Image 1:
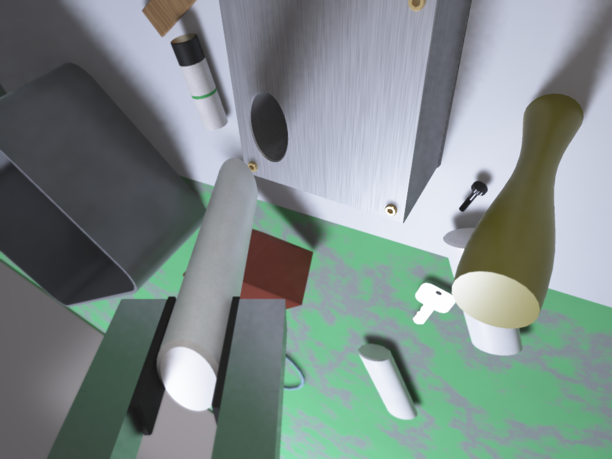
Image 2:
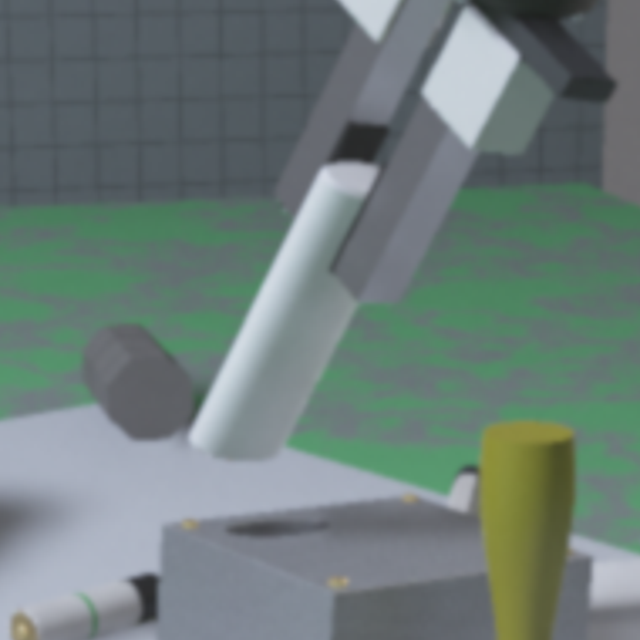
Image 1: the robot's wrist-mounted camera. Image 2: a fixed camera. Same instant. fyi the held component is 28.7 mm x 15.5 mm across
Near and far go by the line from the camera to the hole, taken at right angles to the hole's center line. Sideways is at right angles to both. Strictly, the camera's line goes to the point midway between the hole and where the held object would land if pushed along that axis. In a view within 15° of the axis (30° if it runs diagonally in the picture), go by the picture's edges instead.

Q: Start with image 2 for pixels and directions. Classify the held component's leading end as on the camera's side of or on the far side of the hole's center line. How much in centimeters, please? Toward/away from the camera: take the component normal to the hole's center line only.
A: Camera's side, 0.8 cm
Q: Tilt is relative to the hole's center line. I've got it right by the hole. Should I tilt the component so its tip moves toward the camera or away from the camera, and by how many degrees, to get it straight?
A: Tip toward the camera, 22°
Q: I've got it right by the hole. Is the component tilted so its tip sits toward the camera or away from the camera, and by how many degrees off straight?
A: Tip away from the camera, 22°
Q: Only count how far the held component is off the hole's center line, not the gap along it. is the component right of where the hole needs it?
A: no
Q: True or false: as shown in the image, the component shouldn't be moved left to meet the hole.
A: True
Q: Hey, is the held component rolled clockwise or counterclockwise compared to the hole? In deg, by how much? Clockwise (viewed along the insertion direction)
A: 0 degrees
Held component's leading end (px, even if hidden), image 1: [238, 188]
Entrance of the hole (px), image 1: [268, 128]
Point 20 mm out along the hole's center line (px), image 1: [239, 152]
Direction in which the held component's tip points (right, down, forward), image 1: [0.01, -0.61, 0.80]
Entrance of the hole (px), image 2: [277, 527]
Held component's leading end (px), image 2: [234, 446]
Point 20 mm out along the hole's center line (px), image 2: [281, 454]
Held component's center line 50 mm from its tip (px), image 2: [311, 295]
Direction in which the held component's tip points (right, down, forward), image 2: [-0.41, 0.75, 0.52]
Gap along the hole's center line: 2.3 cm
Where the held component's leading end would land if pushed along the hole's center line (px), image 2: [230, 531]
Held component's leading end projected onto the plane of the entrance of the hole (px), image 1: [270, 159]
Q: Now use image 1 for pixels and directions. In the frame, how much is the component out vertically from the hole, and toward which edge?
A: 10 mm, toward the bottom edge
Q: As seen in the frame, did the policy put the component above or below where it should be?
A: Below
